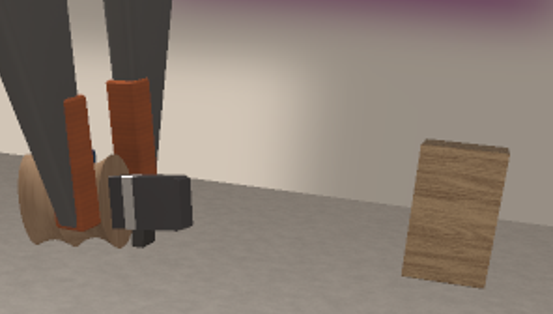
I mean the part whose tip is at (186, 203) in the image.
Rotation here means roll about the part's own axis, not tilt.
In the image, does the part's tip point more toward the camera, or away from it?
Toward
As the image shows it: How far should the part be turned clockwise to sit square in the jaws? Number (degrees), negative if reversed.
-9
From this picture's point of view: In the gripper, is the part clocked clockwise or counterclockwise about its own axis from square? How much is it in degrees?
Clockwise, 9°
